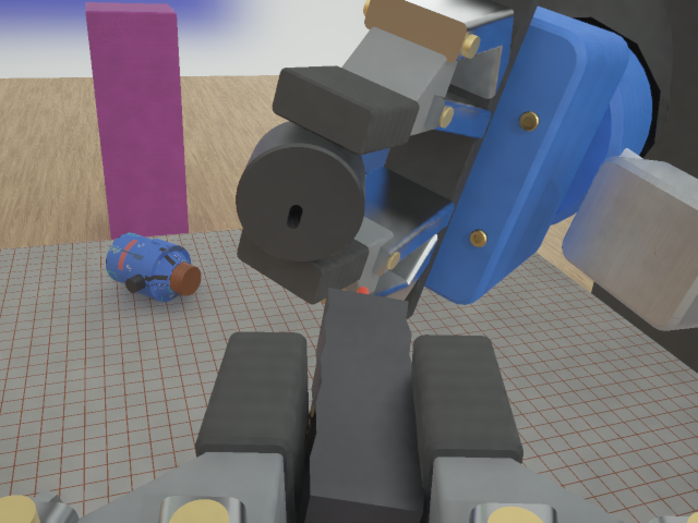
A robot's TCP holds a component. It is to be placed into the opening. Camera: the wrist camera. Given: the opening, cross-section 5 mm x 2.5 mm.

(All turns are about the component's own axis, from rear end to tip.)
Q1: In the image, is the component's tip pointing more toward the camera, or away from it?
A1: away
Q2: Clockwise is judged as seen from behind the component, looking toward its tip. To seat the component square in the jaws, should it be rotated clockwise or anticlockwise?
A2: anticlockwise
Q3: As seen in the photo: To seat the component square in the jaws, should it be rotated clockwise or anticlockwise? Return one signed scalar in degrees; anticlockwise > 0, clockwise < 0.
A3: 10.0
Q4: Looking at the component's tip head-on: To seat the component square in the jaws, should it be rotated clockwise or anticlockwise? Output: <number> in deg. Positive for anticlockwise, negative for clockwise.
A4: -10.0
